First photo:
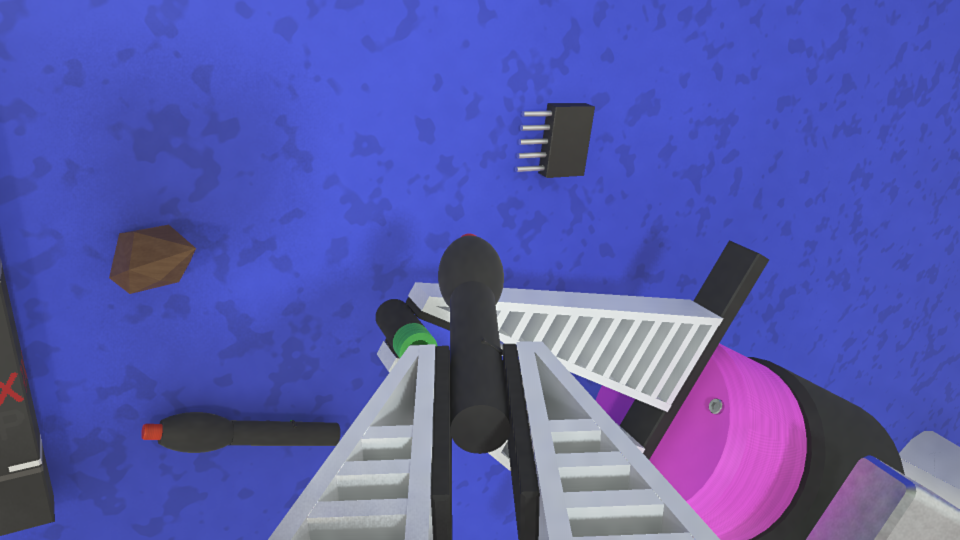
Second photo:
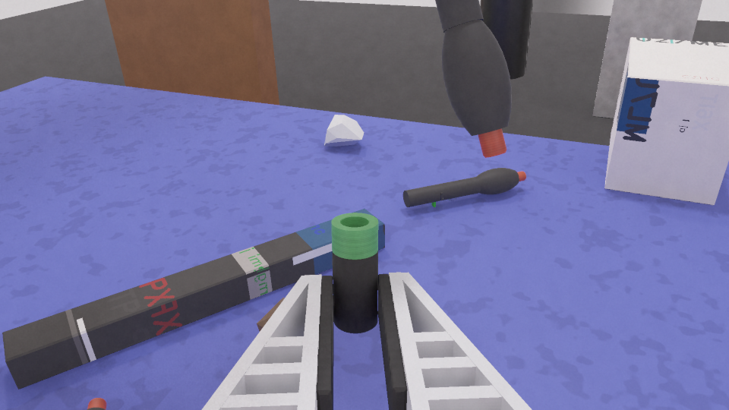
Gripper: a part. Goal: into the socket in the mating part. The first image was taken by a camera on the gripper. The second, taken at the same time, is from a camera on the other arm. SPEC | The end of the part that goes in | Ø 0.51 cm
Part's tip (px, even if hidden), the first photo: (468, 243)
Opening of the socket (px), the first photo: (418, 351)
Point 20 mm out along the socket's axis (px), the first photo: (446, 388)
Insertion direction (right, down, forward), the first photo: [-0.37, -0.31, 0.87]
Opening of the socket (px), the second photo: (354, 221)
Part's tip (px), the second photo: (495, 154)
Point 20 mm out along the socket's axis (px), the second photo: (353, 125)
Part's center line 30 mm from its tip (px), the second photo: (460, 14)
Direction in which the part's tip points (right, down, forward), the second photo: [0.27, 0.95, 0.13]
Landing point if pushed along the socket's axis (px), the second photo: (491, 204)
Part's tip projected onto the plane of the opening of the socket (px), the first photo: (451, 229)
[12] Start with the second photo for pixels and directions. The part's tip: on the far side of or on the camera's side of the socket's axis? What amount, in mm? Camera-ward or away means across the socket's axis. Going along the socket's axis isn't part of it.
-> Far side, 12.6 mm
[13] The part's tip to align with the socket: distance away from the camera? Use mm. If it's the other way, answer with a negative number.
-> -12.6
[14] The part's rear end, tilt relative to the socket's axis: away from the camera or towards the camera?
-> Away
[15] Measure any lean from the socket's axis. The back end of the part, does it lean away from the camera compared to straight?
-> Yes
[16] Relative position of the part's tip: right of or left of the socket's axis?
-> Right
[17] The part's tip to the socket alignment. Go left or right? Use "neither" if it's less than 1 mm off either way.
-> Left
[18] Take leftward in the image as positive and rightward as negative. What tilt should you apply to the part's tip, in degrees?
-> 17°
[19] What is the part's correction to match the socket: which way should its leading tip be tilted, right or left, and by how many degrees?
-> Left, 17 degrees
